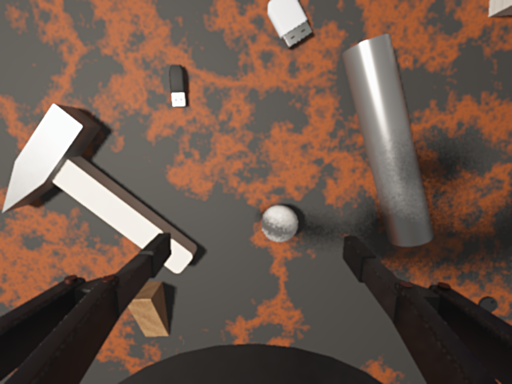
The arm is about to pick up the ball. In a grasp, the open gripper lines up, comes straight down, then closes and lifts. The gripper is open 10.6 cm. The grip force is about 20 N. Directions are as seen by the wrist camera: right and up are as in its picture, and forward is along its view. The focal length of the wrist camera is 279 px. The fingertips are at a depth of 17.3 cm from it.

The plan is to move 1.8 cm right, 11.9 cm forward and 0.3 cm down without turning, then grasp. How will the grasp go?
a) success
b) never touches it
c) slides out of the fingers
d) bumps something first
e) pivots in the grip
a

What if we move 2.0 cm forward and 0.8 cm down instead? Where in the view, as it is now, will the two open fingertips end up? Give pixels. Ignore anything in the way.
(180, 250) and (333, 253)

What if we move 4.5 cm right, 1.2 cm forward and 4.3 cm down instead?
(244, 305) and (405, 308)

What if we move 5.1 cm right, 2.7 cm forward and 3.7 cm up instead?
(254, 186) and (402, 188)

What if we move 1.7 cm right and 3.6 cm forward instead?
(209, 235) and (351, 237)

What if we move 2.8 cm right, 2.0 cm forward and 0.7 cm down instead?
(221, 249) and (374, 252)

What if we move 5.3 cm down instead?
(171, 329) and (342, 333)

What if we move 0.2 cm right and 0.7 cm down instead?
(174, 255) and (345, 258)

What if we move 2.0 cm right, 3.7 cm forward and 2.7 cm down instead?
(212, 270) and (353, 273)
